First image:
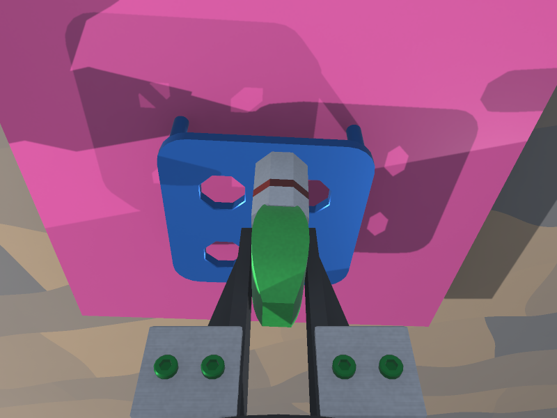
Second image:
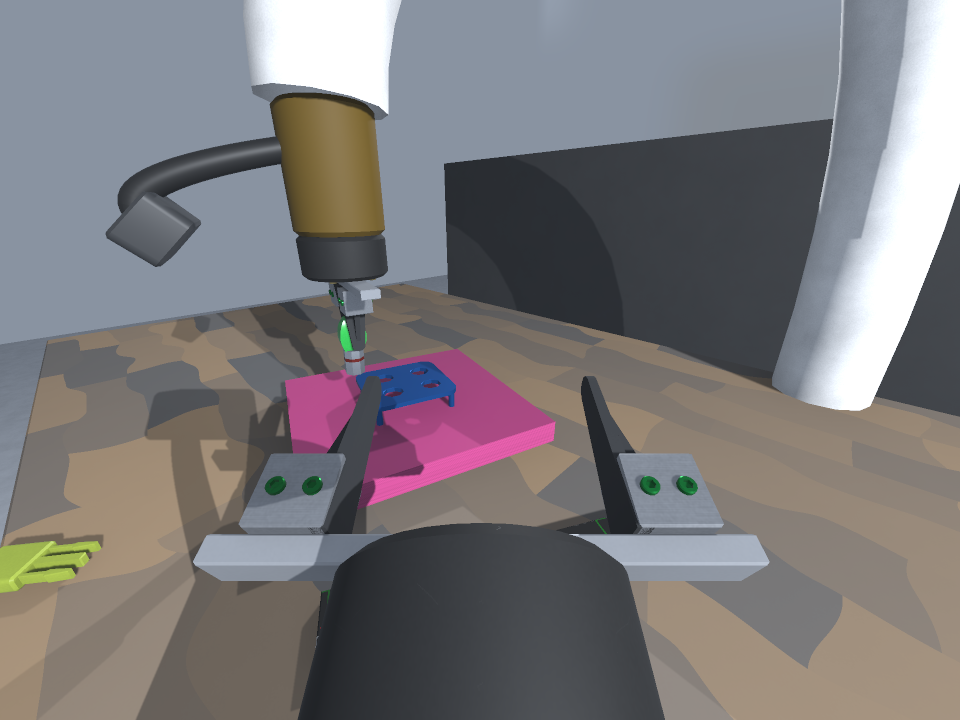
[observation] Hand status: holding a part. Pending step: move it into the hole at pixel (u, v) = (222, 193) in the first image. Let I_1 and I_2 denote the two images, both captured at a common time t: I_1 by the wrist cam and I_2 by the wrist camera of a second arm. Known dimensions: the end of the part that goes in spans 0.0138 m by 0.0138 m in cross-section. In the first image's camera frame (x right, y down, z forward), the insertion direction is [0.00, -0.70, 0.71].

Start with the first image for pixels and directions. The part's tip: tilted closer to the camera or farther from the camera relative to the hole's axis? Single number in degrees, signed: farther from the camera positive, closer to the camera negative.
-2
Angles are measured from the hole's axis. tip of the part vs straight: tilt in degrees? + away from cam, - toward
-2°
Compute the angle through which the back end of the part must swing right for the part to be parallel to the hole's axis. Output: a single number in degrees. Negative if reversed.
1
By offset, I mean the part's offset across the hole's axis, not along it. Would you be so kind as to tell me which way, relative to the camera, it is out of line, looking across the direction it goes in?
Toward the camera
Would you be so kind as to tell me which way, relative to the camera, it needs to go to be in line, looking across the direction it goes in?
Away from the camera
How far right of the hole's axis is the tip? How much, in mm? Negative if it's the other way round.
17.0
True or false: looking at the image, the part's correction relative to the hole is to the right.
False
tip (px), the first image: (281, 170)
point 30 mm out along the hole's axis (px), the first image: (213, 265)
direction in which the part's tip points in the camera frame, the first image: [0.02, -0.73, 0.69]
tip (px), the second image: (355, 371)
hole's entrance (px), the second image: (393, 391)
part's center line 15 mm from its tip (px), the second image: (353, 353)
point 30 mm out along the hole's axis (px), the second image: (389, 356)
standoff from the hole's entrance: 15.4 mm
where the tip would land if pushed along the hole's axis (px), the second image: (357, 389)
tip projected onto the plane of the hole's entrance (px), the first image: (281, 137)
